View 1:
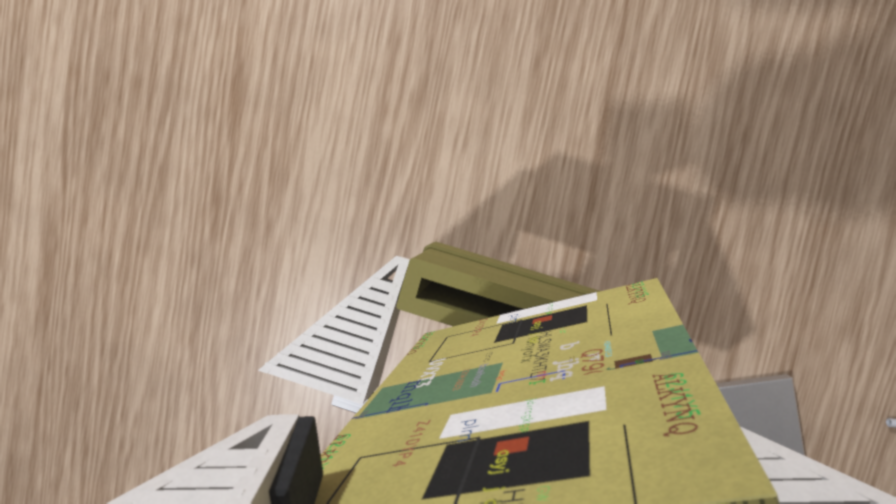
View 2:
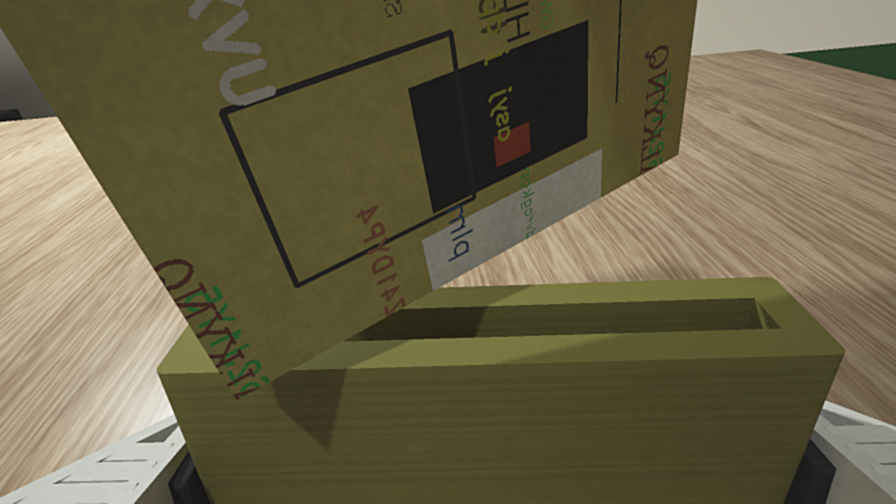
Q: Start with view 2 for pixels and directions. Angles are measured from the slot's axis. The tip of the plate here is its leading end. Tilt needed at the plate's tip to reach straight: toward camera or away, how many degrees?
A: Toward, 9°
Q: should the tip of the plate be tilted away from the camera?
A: no
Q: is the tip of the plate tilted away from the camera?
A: yes
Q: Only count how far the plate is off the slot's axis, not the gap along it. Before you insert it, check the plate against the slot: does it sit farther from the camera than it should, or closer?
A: Farther
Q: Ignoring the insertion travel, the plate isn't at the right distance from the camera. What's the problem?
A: It's too far from the camera.
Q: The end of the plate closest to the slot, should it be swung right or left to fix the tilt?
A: It should be swung left.
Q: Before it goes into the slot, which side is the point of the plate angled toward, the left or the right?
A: It's angled toward the right.
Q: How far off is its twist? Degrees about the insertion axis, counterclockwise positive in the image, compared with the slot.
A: +33
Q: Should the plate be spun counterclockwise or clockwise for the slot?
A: Clockwise
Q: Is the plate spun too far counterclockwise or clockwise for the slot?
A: Counterclockwise
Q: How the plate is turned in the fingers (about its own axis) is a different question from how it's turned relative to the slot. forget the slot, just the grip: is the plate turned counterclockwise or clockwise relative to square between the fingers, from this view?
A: counterclockwise
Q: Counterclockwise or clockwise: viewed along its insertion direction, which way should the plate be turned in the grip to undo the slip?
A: It should be turned clockwise in the grip.
